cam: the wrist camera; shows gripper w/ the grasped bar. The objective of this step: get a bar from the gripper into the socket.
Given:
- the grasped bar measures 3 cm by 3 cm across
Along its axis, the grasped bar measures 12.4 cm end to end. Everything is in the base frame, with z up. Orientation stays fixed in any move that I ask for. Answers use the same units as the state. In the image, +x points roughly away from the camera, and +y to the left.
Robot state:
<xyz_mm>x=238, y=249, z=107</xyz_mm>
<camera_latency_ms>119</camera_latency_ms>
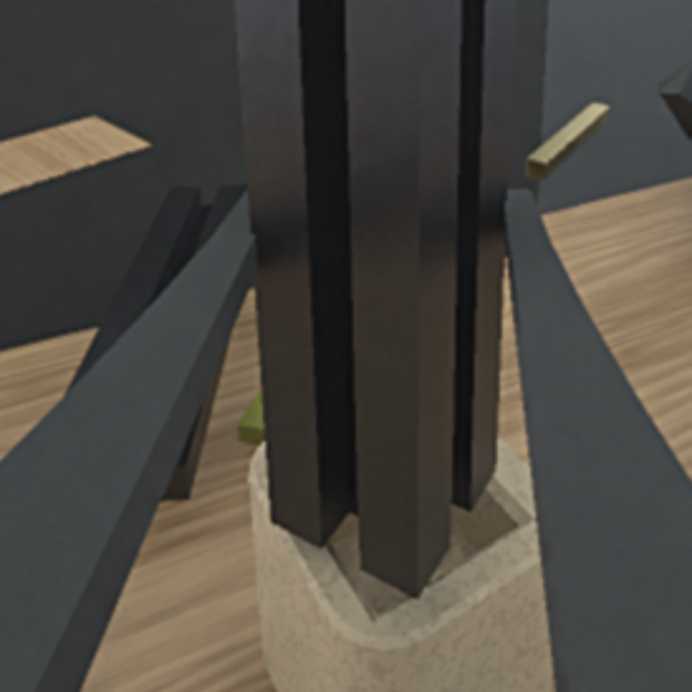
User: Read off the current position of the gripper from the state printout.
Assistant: x=238, y=249, z=107
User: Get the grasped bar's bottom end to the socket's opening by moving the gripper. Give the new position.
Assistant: x=241, y=246, z=103
